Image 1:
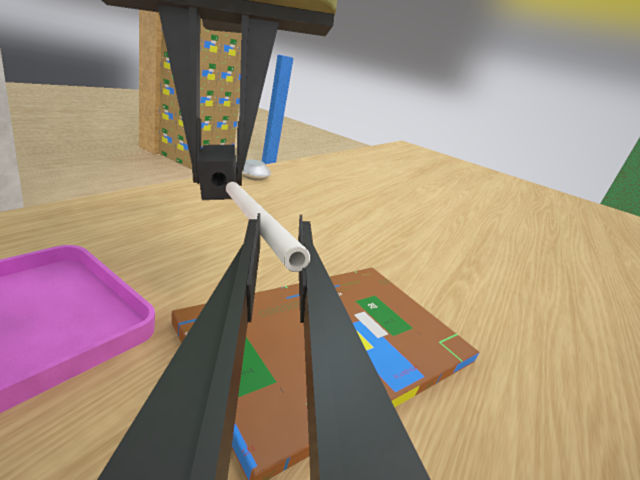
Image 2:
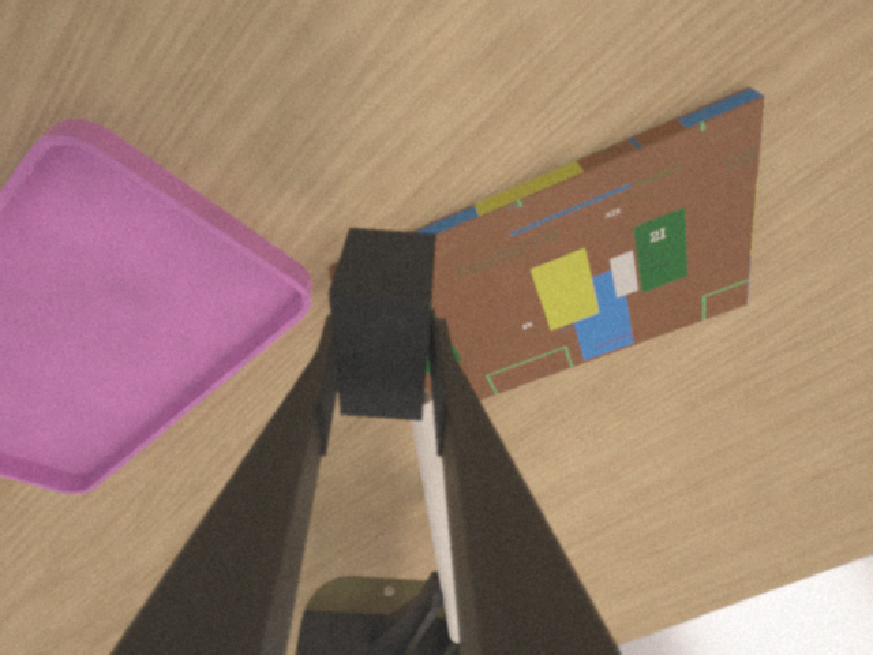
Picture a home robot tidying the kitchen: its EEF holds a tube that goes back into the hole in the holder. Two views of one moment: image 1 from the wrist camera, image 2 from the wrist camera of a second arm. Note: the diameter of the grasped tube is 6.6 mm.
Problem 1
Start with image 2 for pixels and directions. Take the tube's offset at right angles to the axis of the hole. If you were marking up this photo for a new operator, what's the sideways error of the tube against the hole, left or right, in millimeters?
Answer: Right, 7 mm
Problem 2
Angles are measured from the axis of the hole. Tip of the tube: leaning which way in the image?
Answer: Left
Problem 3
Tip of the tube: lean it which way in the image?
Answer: Right
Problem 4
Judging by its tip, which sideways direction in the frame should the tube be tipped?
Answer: Right
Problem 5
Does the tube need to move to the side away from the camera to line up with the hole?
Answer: No
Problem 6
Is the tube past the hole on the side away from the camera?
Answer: Yes
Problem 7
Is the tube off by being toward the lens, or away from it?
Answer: Away from the lens, 2 mm.
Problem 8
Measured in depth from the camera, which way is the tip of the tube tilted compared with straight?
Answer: Away from the camera
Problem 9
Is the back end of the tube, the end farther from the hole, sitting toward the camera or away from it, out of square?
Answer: Toward the camera
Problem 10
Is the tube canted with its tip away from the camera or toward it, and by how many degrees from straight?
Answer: Tip away from the camera, 10°
